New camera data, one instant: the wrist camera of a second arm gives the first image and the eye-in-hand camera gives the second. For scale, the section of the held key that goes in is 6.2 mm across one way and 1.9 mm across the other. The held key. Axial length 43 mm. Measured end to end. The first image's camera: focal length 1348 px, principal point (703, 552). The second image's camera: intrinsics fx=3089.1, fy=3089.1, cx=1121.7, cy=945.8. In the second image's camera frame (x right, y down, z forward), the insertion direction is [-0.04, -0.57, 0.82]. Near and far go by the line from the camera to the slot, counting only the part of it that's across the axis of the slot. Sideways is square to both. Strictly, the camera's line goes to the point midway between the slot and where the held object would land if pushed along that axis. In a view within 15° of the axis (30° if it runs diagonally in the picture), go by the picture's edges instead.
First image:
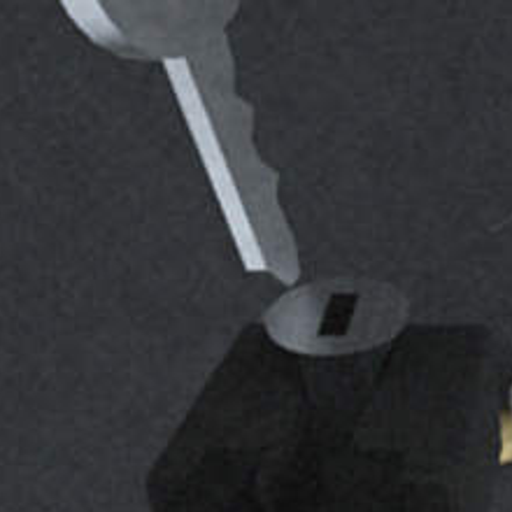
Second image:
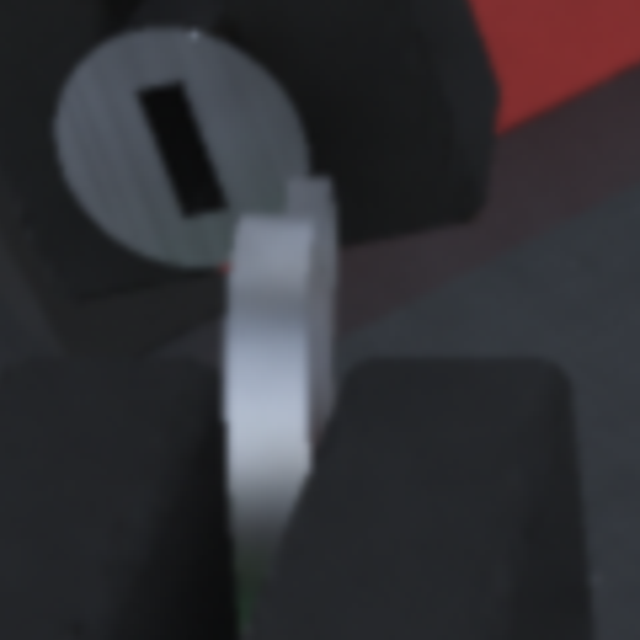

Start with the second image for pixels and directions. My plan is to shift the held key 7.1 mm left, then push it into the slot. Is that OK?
No. Tilt the held key's back end 6 deg left and 6 deg farther from the camera, pivoting on its tip. Twist it 16 deg counterclockwise, as seen from its back end. Then make that move, and push it straight in.
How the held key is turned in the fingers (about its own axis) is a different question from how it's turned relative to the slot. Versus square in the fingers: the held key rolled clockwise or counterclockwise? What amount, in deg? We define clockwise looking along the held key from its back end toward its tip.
Clockwise, 4 deg
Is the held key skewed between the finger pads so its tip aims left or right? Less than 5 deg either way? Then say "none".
Left
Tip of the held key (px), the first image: (285, 280)
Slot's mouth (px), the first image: (338, 314)
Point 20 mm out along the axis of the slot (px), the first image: (295, 91)
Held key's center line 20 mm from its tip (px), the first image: (201, 60)
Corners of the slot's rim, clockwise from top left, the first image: (331, 293), (359, 293), (346, 337), (316, 336)
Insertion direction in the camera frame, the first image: [-0.02, 0.73, 0.68]
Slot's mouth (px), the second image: (183, 150)
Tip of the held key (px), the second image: (315, 219)
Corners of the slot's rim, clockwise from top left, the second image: (133, 89), (182, 79), (231, 209), (183, 219)
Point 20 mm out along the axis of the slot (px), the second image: (89, 311)
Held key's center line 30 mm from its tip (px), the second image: (290, 464)
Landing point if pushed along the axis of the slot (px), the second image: (317, 215)
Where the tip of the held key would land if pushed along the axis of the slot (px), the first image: (287, 285)
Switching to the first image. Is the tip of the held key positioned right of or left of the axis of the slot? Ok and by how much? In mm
Left, 3.8 mm
